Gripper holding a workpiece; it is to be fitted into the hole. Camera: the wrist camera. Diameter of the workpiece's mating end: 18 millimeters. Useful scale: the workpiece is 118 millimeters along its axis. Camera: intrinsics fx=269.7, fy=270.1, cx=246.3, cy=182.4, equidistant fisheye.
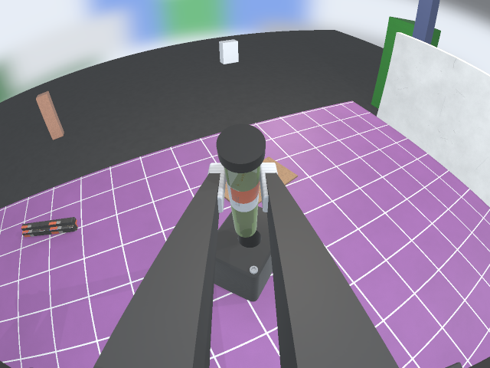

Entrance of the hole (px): [249, 237]
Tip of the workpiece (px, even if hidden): [245, 227]
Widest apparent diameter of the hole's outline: 24 px
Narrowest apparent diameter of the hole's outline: 19 px
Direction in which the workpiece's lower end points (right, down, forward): [0.01, 0.46, 0.89]
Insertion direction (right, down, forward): [0.00, 0.73, 0.69]
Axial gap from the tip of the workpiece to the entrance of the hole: 11.4 mm
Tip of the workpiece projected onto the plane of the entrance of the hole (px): [245, 235]
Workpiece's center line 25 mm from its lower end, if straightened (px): [245, 207]

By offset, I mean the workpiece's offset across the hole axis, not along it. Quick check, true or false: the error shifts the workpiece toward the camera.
False

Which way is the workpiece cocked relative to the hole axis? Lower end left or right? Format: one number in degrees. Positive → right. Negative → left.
1

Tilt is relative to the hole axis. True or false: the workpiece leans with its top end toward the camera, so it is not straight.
True

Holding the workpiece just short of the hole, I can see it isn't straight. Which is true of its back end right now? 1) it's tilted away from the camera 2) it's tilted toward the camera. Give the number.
2
